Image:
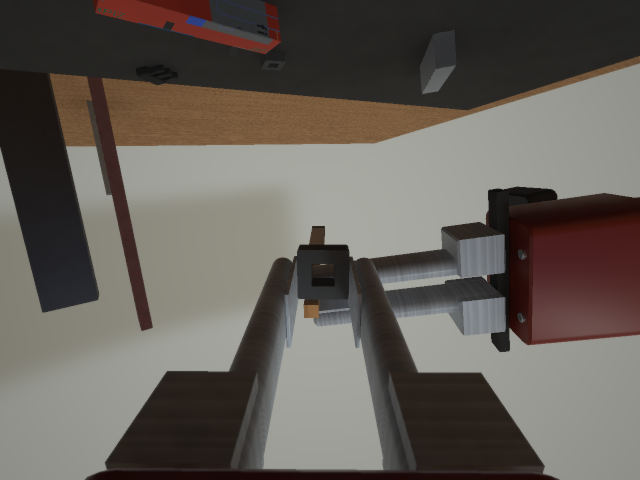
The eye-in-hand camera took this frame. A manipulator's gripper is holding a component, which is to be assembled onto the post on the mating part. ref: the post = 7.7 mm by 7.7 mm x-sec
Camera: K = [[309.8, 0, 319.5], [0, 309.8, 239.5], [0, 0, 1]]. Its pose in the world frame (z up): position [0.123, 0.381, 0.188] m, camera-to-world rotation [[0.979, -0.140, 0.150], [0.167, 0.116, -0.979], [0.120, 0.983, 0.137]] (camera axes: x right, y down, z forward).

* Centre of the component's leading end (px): (323, 267)
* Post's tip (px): (311, 311)
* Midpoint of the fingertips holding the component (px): (323, 278)
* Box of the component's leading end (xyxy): [299, 244, 348, 290]
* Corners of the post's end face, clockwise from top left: (303, 305), (318, 304), (318, 318), (304, 318)
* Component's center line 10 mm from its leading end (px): (323, 274)
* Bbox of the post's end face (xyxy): [303, 304, 318, 318]
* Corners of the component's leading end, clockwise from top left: (299, 244), (348, 244), (347, 290), (299, 290)
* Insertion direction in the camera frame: [0.02, -0.27, 0.96]
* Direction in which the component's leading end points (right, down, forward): [0.03, -0.23, 0.97]
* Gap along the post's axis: 1 mm
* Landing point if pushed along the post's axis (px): (323, 267)
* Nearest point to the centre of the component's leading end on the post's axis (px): (311, 312)
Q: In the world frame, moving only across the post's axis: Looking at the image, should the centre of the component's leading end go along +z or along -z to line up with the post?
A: +z
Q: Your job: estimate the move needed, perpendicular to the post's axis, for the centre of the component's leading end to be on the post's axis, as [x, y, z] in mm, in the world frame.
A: [-8.6, -5.0, 23.7]
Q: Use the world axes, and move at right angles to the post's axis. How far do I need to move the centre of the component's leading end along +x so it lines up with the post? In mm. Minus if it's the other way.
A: -9
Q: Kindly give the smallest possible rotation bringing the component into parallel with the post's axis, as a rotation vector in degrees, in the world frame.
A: [2, 1, 0]
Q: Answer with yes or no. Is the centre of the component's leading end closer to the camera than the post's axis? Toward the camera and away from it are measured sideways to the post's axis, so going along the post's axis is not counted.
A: Yes
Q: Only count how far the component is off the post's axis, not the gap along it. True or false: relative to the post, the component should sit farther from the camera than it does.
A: True
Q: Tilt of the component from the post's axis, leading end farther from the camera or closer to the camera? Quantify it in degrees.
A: Farther, 2.4 deg
